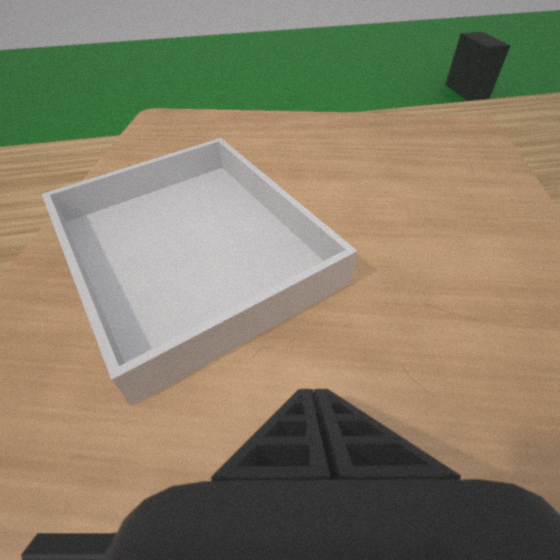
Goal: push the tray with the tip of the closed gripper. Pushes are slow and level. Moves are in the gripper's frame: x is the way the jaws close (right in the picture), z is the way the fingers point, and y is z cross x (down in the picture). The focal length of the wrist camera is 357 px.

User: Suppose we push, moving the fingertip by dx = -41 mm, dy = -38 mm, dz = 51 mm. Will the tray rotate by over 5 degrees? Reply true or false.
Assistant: false

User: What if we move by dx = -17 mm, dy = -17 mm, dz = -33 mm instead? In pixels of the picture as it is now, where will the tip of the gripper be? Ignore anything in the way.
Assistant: (261, 414)

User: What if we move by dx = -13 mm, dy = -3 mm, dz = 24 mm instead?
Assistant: (279, 369)

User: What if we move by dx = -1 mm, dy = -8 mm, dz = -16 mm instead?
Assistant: (314, 409)

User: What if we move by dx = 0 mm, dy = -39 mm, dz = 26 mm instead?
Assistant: (308, 289)

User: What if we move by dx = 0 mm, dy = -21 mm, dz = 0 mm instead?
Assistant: (313, 352)
